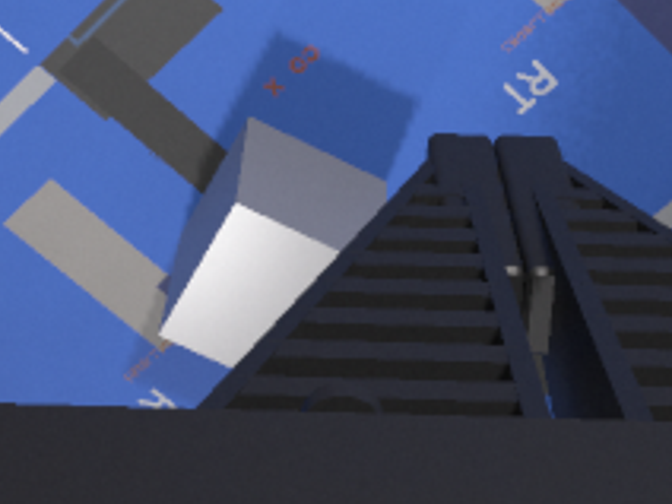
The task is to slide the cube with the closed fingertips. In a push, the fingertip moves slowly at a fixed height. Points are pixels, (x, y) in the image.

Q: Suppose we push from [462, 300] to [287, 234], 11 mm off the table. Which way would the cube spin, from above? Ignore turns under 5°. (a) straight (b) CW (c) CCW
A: a
